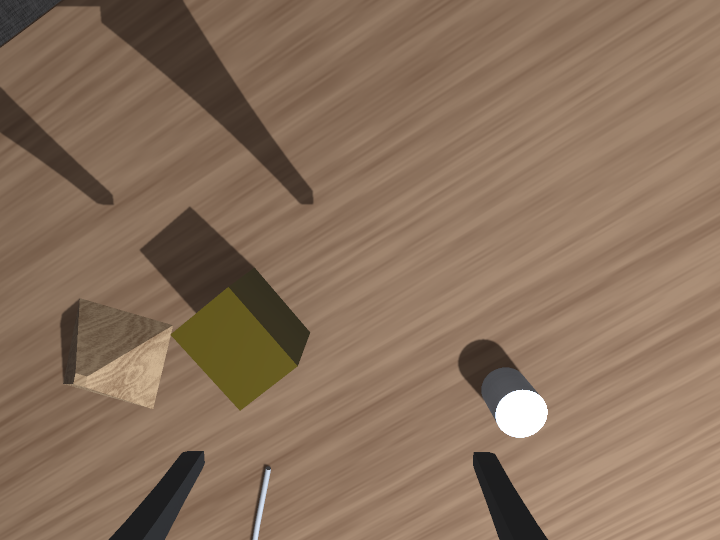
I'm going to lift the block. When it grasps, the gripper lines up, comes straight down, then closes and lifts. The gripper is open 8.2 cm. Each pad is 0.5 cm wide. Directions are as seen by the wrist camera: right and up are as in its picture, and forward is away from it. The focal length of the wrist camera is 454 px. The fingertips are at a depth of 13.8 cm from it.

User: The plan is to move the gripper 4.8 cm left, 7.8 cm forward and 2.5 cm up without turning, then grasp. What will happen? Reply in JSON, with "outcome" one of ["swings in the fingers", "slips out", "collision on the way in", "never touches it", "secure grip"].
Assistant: {"outcome": "secure grip"}

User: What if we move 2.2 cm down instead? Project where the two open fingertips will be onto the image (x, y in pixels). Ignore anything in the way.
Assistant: (204, 529) and (473, 531)

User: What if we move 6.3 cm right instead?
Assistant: (411, 457) and (681, 458)

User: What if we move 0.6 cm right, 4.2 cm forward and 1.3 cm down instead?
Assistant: (254, 445) and (460, 445)

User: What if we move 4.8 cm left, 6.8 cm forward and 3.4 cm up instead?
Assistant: (150, 321) and (329, 321)
